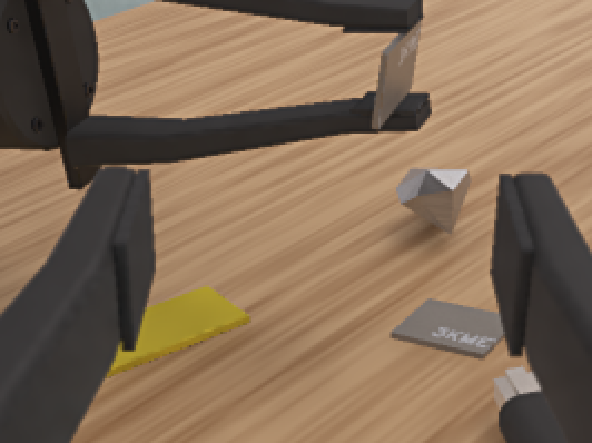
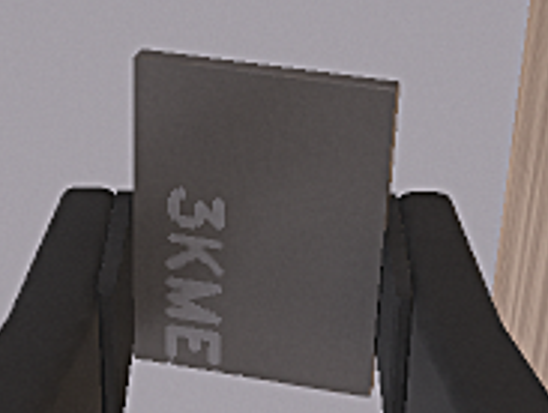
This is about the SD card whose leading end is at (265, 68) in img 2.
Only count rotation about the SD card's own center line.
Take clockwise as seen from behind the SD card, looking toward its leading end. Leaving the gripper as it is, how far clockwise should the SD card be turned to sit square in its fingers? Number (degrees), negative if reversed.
14
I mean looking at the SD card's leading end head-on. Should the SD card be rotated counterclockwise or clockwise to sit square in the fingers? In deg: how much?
14 deg counterclockwise
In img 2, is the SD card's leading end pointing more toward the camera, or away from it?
toward
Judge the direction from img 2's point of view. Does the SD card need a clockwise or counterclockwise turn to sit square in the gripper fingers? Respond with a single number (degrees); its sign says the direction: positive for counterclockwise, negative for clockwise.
14
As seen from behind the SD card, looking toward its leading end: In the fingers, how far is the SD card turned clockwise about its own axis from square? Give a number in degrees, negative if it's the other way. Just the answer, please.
-14
